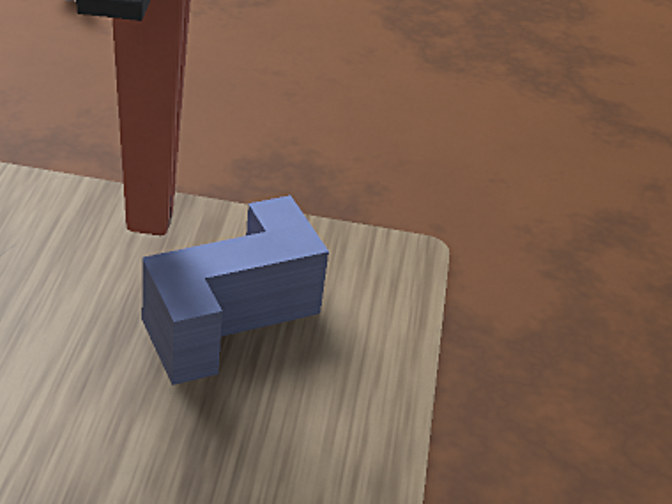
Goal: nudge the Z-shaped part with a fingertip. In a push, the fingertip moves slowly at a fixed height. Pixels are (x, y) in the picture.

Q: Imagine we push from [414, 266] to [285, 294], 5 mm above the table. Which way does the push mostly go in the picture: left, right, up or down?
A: left

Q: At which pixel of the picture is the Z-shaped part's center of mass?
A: [233, 286]

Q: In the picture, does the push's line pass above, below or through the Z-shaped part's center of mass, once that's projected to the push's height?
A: Through it

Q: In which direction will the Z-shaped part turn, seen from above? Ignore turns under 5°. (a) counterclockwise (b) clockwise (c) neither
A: c
